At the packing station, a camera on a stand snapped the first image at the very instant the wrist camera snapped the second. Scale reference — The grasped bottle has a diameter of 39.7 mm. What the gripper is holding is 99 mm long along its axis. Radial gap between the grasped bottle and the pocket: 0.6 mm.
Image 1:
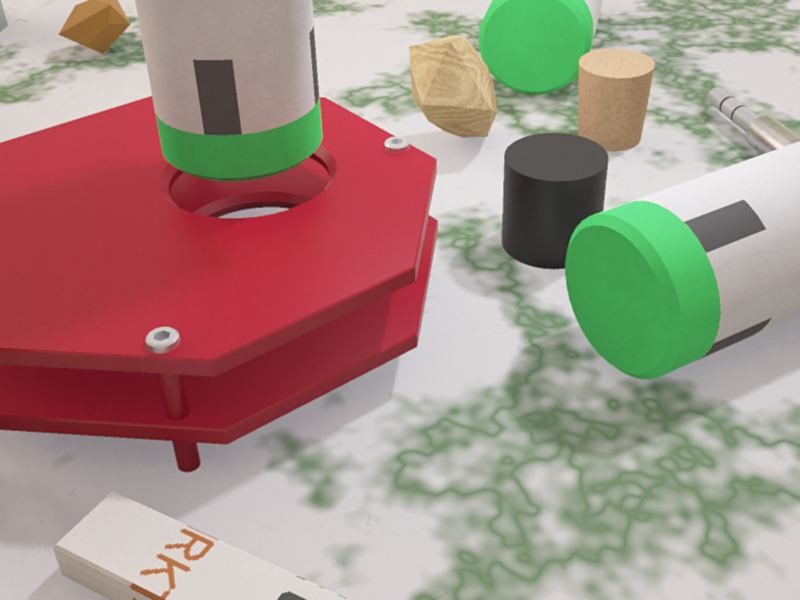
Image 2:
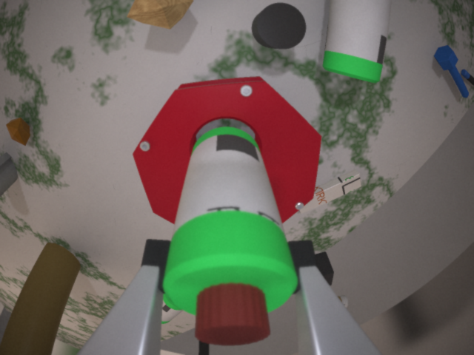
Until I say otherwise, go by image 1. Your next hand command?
It's lined up and straight, so slide it straight in.
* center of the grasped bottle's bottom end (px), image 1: (243, 146)
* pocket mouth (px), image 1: (248, 172)
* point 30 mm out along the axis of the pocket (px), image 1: (233, 60)
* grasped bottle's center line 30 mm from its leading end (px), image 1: (228, 30)
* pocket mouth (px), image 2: (225, 151)
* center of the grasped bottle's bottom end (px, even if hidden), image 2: (226, 157)
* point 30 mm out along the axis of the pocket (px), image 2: (226, 178)
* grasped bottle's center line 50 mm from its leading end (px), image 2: (227, 216)
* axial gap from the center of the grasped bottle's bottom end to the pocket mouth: 0.7 cm
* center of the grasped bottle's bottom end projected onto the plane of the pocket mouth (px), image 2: (225, 151)
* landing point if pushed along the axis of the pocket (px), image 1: (247, 172)
